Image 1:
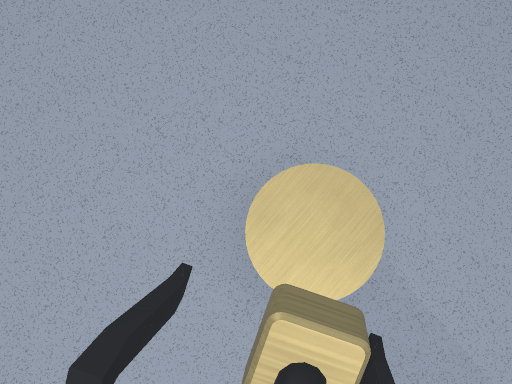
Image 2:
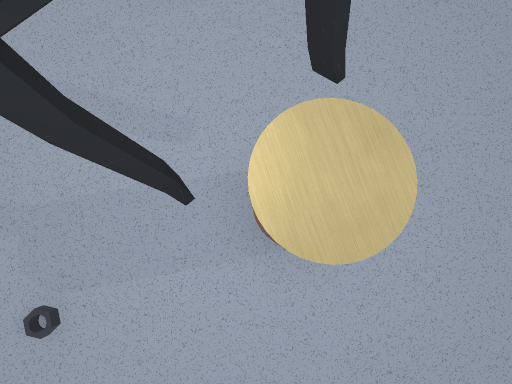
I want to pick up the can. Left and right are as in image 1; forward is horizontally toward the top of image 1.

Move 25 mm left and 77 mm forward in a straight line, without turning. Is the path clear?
No
